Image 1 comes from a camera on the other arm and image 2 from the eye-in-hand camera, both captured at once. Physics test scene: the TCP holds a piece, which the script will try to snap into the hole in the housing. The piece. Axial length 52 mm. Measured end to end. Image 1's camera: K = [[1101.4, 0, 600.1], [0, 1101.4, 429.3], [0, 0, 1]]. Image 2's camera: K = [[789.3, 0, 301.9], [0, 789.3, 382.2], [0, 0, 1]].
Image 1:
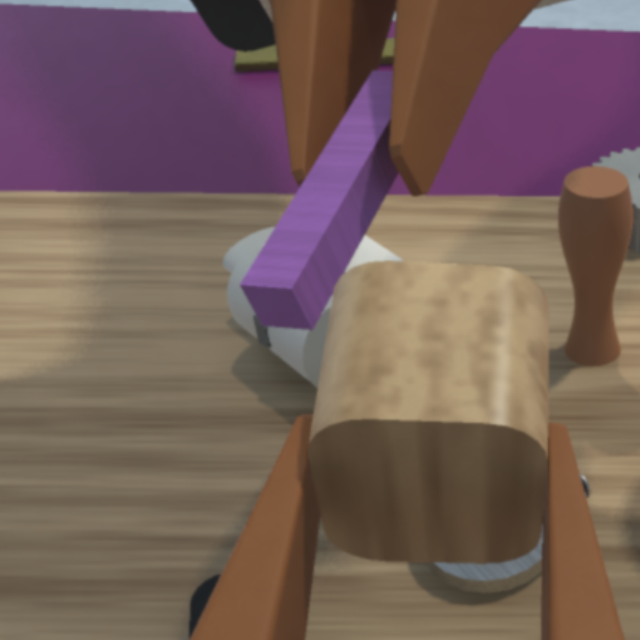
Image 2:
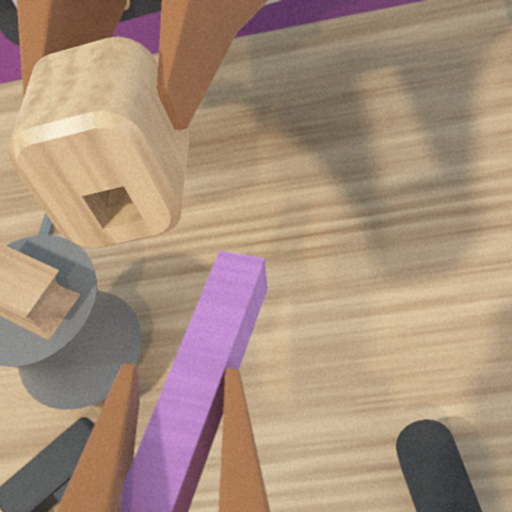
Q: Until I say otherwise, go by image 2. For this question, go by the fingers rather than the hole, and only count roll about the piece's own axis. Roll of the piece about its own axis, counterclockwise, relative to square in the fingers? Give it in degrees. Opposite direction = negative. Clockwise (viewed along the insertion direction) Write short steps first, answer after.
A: Across its tip, its midline runs from [222, 266] to [266, 274]
Square in the fingers, that would run from [221, 264] to [266, 276]
So it's rolled about 7° counterclockwise
Answer: 7
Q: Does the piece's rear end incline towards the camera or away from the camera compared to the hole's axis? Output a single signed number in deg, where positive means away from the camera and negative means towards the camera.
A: 6
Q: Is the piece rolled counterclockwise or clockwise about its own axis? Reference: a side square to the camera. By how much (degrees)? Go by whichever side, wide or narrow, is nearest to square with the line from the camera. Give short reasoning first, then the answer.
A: Across its tip, its midline runs from [222, 266] to [266, 274]
Square to the camera, that would run from [222, 261] to [265, 278]
So it's rolled about 18° counterclockwise
Answer: Counterclockwise, 18°
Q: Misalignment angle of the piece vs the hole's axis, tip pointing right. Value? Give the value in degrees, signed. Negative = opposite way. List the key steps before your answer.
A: Tip at [244, 270]
30 mm back along its center line: [191, 407]
If it were straight, that would be at [239, 406]
The difference has a component of 45.7 px left
At about 6.22 px/mm, that's 45.7 / 6.22 = 7.3 mm
Its rear end leans asin(7.3 / 30) = 14° that way, so its tip points right
Answer: 14
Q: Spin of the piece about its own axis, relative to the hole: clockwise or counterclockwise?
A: Clockwise
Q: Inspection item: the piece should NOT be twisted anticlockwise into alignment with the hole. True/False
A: False
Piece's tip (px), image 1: [276, 307]
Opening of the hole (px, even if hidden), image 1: [436, 356]
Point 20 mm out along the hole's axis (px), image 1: [445, 249]
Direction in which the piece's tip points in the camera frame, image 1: [-0.24, 0.78, -0.58]
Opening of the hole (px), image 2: [112, 208]
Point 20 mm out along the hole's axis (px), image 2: [98, 285]
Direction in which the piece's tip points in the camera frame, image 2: [0.25, -0.82, 0.52]
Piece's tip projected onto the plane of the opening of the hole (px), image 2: [246, 213]
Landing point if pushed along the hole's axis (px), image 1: [260, 389]
